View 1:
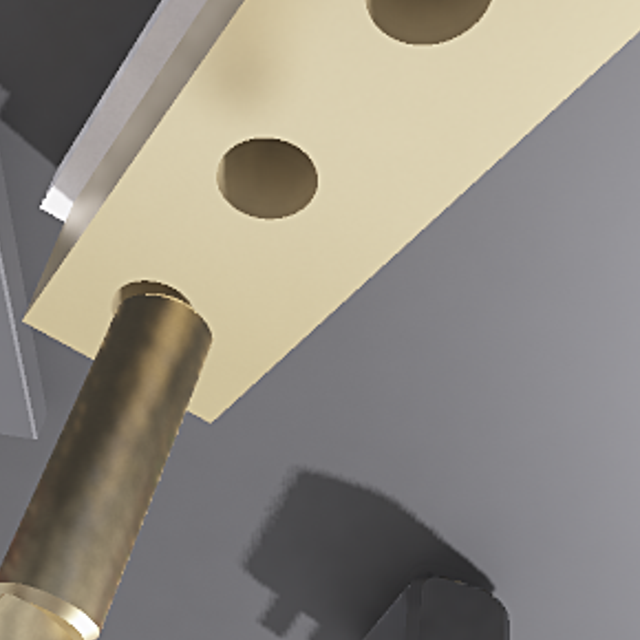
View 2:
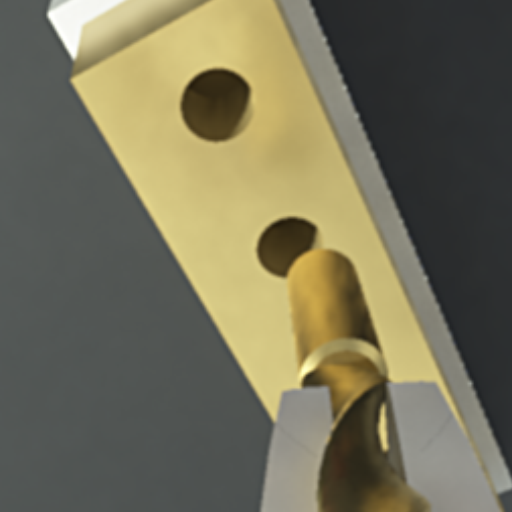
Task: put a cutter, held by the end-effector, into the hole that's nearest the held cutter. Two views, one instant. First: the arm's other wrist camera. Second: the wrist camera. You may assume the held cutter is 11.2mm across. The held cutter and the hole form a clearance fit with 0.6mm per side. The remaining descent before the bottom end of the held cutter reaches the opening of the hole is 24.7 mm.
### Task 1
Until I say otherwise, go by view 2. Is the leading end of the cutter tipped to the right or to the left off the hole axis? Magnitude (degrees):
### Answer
0.6° right
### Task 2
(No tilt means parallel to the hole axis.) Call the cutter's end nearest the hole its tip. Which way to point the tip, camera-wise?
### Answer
Toward the camera.
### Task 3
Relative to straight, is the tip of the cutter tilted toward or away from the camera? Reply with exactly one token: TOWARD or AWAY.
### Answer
AWAY
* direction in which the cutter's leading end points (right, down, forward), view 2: [0.04, -0.50, 0.86]
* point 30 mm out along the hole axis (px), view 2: (308, 337)
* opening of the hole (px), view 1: (266, 179)
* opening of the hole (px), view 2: (290, 248)
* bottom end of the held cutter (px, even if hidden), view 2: (321, 280)
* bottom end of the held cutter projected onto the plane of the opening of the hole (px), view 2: (305, 211)
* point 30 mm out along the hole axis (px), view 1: (223, 350)
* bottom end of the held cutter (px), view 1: (166, 320)
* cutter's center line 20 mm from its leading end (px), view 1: (105, 467)
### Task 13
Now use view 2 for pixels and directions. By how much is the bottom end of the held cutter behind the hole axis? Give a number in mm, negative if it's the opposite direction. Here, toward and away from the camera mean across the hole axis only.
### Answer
-6
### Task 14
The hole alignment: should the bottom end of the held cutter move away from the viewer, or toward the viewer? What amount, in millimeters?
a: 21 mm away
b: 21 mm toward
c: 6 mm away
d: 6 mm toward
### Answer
c
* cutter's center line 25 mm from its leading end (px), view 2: (335, 342)
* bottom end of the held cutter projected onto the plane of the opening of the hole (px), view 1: (208, 186)
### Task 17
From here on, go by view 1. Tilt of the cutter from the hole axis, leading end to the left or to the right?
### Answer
right
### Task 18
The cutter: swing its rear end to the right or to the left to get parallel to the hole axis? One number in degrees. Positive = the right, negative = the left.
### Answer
5.0
